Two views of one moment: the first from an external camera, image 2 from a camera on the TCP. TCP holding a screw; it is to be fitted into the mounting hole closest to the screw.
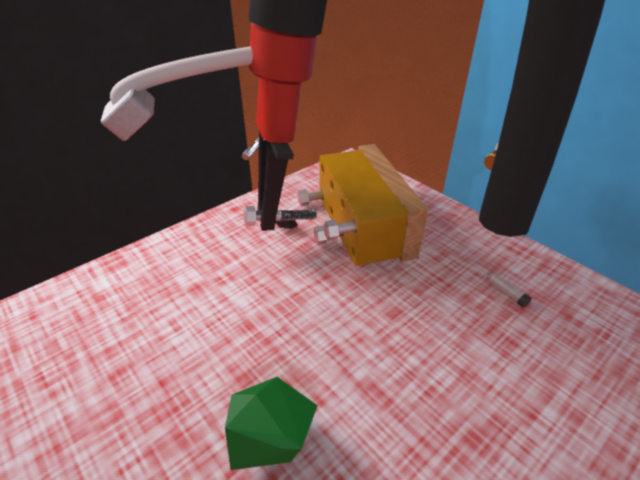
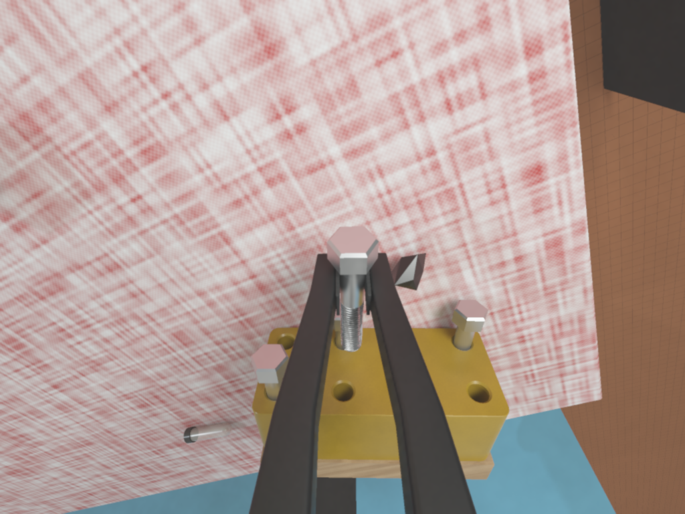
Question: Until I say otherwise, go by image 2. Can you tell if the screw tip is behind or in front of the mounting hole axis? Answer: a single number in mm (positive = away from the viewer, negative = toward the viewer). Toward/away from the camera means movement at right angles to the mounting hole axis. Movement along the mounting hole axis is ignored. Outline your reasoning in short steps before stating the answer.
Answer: Image 2: tip at (351, 343), mounting hole at (343, 390)
Image 1: tip at (315, 214), mounting hole at (342, 204)
Let g be the gap along the axis, d the offset away from image 2's camera, and s the offset to the right in image 2
s ≈ 5.0 mm
In image 2 it looks 25.4 mm out along the axis: 0.55 g + 0.84 d - 0.02 s = 25.4
In image 1 it looks 32.4 mm out along the axis: 0.96 g + 0.16 d + 0.23 s = 32.4
Solving: g = 30.9 mm, d = 10.2 mm
So: +10.2
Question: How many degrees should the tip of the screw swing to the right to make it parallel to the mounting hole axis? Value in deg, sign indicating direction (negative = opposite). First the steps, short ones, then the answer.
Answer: Tip at (351, 343)
50 mm back along its center line: (352, 287)
If it were straight, that would be at (351, 275)
The difference has a component of 0.4 px to the right
At about 2.08 px/mm, that's 0.4 / 2.08 = 0.2 mm
Its back end leans asin(0.2 / 50) = 0° that way
So: 0
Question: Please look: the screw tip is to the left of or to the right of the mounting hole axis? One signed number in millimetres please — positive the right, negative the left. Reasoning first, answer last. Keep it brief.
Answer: Tip at (351, 343), mounting hole at (343, 390)
Gap along the axis ≈ 30.7 mm
Pushed straight in, it lands at (351, 375)
Its miss has a component of 8.2 px to the right
Scale that way ≈ 1.62 px/mm
Offset = 8.2 / 1.62 = 5.1 mm
So: +5.1
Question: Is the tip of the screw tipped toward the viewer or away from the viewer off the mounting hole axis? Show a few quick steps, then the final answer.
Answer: If it were straight, the screw would be seen about 40° from end-on
It's seen about 31° from end-on
Its back end leans 40 - 31 = 9° toward the viewer, so its tip points away from the viewer
So: Away
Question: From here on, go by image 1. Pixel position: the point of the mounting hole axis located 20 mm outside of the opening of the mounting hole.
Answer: (325, 207)
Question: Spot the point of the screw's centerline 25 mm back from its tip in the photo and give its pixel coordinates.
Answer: (294, 214)
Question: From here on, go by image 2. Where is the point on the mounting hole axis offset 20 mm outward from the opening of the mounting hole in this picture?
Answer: (342, 370)
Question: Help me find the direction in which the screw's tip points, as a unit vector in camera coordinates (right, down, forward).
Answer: [0.01, 0.70, 0.71]
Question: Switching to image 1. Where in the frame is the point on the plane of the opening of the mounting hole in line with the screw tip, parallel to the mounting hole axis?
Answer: (340, 210)
